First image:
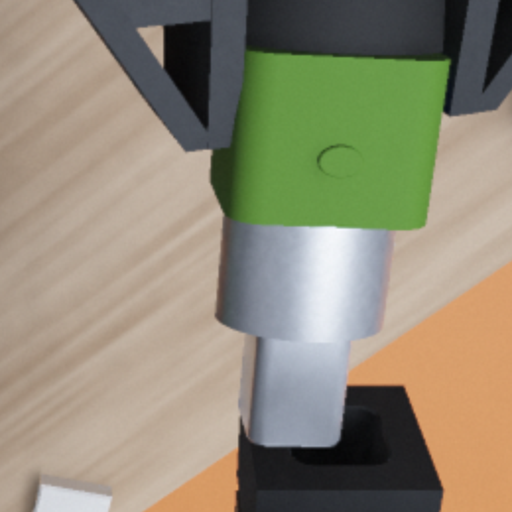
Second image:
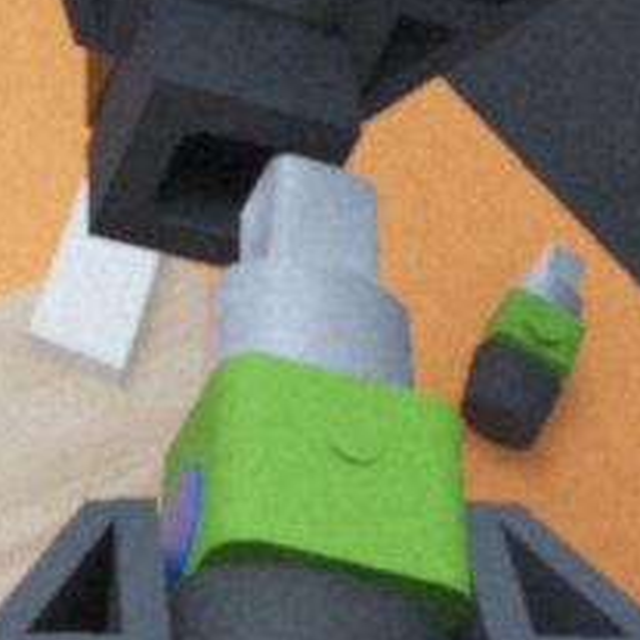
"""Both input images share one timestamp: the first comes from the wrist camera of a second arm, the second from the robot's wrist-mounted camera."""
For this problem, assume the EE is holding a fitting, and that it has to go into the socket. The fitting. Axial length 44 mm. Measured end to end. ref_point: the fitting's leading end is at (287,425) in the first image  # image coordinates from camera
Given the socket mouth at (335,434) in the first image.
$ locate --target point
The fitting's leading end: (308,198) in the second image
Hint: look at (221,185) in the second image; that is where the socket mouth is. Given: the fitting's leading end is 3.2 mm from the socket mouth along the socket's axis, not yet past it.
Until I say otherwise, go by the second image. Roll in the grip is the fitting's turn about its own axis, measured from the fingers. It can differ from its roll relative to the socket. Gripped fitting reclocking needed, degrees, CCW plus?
+13°
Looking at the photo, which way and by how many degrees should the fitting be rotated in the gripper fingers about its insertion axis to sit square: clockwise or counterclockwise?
counterclockwise, 13°
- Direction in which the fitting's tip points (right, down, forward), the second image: [0.12, -0.70, 0.71]
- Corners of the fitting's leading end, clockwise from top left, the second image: (274,149), (382,177), (340,246), (237,219)
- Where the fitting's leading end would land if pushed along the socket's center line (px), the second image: (303,167)
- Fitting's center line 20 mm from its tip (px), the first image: (313,188)
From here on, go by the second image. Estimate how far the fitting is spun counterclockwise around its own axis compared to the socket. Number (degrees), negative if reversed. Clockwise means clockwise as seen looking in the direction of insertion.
2
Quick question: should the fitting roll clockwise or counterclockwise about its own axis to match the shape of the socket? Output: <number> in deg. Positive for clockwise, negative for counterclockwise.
2
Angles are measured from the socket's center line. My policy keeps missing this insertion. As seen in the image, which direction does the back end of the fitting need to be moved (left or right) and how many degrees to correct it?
Right, 7 degrees
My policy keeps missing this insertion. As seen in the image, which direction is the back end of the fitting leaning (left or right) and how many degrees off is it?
Left, 7 degrees
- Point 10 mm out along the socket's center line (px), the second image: (232,286)
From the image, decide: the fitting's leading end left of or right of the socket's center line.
Right
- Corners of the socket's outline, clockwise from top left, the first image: (282,406), (374,406), (393,463), (294,463)
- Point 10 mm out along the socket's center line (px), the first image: (346,334)
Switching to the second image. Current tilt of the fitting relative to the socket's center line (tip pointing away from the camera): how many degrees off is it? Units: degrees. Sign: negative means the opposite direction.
-7
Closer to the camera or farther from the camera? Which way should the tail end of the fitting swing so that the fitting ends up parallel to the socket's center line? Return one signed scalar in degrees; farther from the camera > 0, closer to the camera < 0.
-7
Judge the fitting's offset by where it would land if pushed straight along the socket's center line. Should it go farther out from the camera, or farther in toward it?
Farther out from the camera, 0.7 mm.
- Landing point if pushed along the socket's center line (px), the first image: (284,457)
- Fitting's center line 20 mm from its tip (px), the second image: (307,453)
